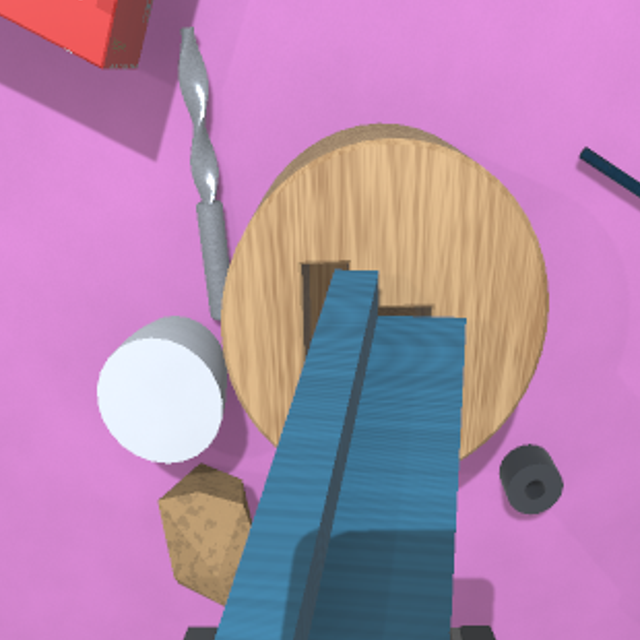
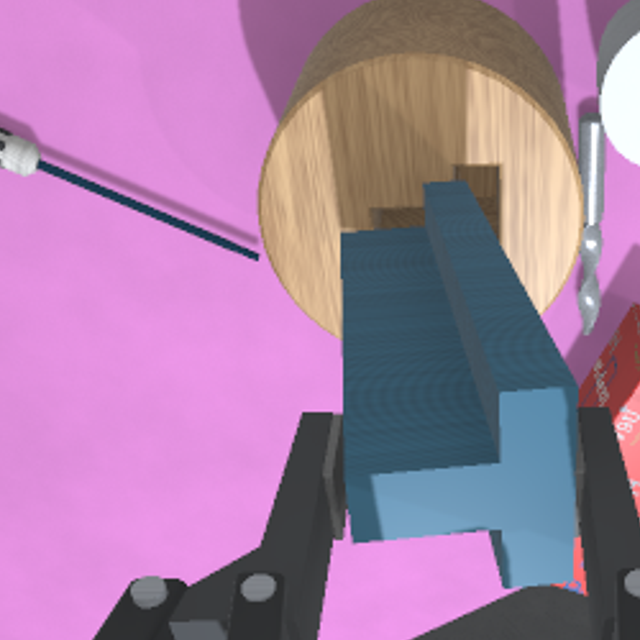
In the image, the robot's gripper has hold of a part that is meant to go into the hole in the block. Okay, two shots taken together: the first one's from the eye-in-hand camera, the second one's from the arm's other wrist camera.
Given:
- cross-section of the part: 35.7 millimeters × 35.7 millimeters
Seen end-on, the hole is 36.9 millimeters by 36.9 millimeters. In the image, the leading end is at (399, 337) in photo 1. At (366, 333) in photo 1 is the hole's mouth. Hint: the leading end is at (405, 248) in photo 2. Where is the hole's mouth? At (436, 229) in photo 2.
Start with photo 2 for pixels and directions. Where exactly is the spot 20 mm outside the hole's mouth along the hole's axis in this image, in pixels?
(434, 262)
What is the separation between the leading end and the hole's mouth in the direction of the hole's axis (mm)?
9.2
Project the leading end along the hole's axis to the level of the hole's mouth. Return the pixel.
(407, 234)
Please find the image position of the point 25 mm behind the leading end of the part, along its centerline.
(411, 275)
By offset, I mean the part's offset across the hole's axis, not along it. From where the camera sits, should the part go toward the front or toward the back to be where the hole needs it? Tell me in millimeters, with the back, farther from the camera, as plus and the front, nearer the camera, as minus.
-2.4 mm
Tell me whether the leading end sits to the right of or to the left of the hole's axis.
left
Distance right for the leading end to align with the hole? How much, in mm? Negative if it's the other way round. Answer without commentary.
+8.4
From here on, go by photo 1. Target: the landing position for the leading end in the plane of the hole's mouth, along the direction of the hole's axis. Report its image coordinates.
(397, 328)
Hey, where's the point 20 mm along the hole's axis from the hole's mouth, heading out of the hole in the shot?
(369, 354)
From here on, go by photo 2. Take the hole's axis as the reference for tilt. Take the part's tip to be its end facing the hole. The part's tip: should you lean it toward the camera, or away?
toward
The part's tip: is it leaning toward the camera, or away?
away
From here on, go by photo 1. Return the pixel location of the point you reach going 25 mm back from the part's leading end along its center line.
(391, 383)
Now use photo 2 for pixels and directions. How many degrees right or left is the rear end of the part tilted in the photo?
6° right.
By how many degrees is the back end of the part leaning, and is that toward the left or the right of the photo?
6°, toward the right.
